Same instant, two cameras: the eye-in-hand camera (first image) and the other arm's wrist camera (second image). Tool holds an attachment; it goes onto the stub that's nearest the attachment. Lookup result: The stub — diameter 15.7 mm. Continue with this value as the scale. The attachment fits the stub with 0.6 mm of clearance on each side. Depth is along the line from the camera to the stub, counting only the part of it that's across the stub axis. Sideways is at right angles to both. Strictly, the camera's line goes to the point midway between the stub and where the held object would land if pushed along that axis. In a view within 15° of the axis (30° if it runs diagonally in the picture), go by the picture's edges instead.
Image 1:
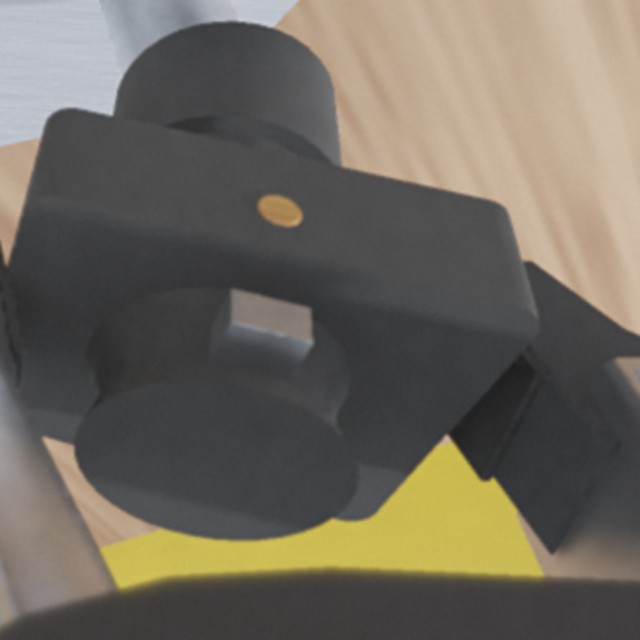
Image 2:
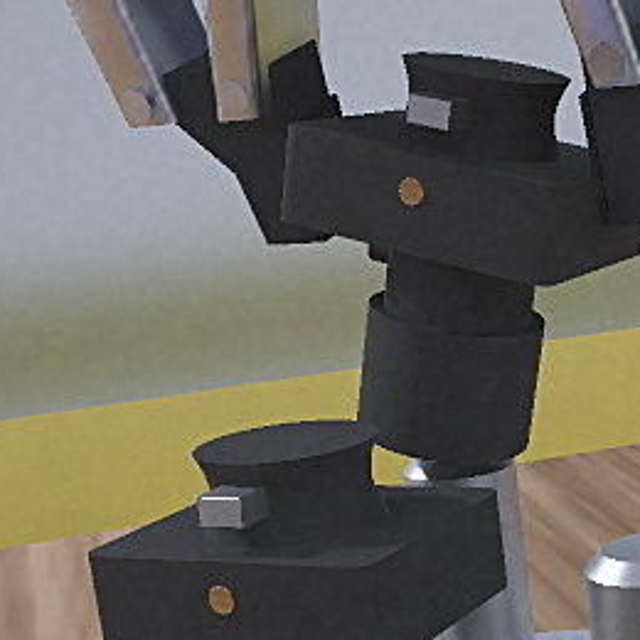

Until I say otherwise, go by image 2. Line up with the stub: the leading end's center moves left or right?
Right
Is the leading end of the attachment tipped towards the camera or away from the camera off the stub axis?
Away
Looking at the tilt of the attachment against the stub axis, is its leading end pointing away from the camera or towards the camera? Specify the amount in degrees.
7° away
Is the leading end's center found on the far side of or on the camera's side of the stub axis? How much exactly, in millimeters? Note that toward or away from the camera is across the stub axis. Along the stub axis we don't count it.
1.8 mm to the camera's side
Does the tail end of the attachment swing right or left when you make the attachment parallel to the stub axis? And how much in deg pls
13° left
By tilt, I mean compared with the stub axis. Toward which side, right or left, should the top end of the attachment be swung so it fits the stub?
left
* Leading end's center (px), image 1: x=220, y=108
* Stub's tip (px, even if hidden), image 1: x=202, y=108
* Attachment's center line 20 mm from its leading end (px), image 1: x=216, y=224
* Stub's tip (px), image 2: x=457, y=452
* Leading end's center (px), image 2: x=442, y=434
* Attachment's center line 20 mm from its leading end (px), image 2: x=459, y=292
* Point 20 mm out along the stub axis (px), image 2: x=440, y=308
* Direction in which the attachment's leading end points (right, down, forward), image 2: [-0.15, 0.92, 0.36]
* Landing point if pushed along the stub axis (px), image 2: x=445, y=456
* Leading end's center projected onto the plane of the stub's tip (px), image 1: x=213, y=92
